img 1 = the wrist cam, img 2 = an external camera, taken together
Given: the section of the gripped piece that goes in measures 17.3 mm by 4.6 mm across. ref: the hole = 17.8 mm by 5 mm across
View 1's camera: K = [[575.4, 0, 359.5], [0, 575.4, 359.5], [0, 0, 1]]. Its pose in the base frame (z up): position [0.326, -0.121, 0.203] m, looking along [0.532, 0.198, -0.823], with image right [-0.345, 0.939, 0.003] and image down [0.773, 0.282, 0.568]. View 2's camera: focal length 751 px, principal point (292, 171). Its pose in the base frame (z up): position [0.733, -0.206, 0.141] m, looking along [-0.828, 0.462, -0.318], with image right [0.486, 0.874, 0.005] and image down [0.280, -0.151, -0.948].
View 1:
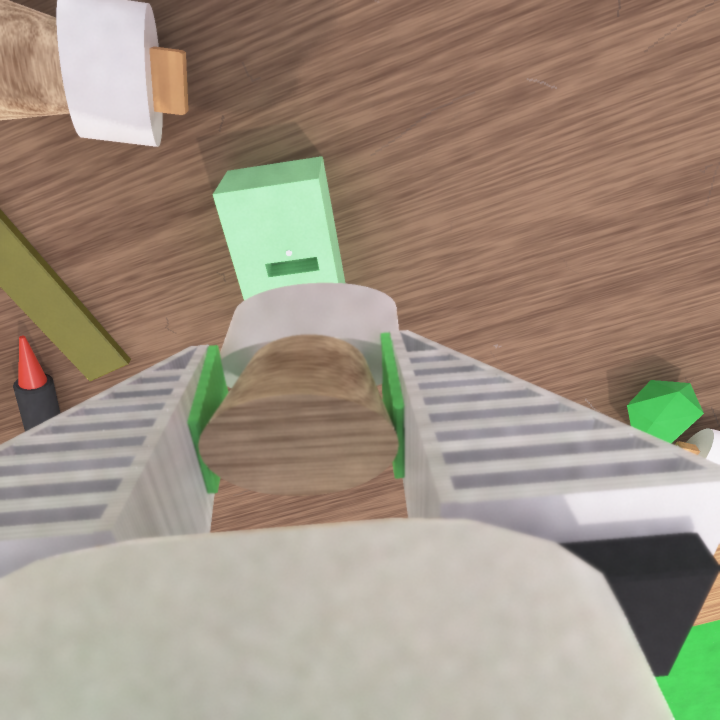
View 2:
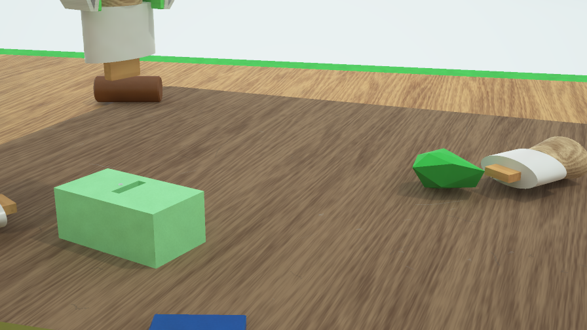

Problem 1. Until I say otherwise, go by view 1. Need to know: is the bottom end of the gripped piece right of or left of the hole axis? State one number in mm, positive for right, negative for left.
+8.4
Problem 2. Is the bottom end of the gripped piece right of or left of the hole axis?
right
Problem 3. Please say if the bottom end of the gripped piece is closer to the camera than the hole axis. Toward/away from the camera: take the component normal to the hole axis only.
yes
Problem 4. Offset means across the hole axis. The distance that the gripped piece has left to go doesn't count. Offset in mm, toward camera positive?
17.1 mm
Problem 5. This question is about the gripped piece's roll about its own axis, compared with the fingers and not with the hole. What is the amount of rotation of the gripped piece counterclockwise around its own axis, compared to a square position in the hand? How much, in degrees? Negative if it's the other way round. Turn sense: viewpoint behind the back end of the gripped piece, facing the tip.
+1
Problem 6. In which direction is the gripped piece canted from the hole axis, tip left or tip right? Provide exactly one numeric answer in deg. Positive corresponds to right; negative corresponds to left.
0
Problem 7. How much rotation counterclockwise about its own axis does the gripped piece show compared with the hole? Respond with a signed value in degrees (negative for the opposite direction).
-5
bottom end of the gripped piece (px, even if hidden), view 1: (317, 293)
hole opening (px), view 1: (292, 267)
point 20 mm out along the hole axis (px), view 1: (286, 295)
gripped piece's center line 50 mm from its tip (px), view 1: (301, 421)
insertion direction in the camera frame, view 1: [0.00, -0.57, 0.82]
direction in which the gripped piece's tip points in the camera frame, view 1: [0.00, -0.57, 0.82]
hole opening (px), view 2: (129, 186)
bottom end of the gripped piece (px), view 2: (122, 77)
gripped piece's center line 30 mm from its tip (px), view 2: (118, 11)
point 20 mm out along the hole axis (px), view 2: (126, 145)
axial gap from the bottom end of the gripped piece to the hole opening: 47.0 mm
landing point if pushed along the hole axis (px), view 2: (129, 173)
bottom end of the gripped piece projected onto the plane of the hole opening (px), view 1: (325, 224)
